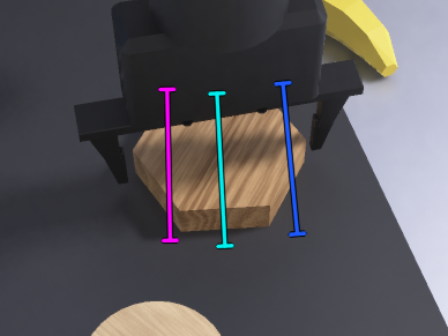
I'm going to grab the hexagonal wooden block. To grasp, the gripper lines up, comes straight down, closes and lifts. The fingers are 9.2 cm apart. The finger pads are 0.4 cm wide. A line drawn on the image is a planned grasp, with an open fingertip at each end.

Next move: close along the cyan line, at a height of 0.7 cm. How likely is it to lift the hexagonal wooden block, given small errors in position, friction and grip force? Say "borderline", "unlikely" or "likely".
likely
